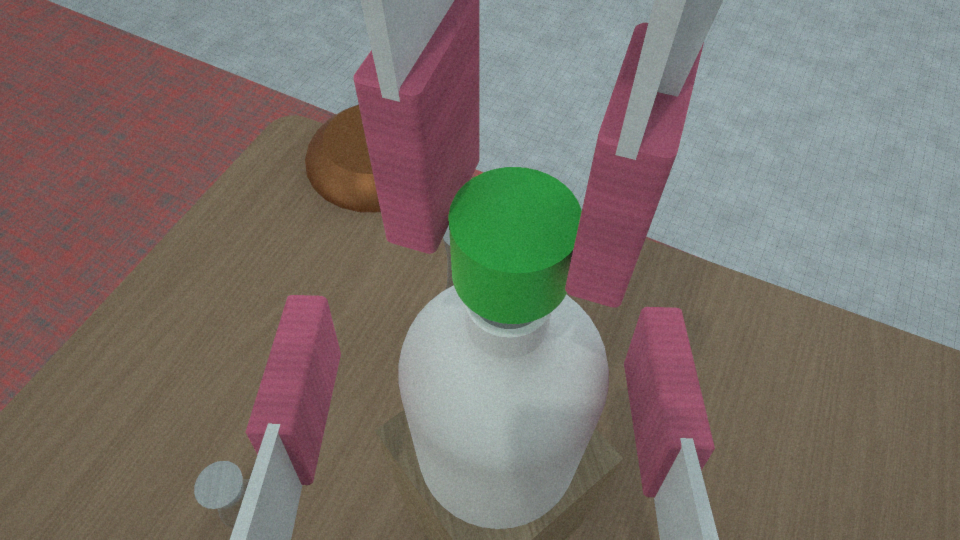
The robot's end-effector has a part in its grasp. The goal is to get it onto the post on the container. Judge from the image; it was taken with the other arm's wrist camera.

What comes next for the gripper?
It's lined up and straight, so slide it straight on.
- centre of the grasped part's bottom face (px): (511, 272)
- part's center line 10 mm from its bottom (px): (513, 240)
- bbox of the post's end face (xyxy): [464, 260, 553, 336]
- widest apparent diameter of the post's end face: 89 px
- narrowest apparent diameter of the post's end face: 76 px
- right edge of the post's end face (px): (553, 300)
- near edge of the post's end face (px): (505, 336)
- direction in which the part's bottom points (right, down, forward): [0.00, 0.55, 0.83]
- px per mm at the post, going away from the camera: 4.4
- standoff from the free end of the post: 0.86 cm
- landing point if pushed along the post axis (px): (509, 297)
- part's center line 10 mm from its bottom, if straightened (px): (513, 240)
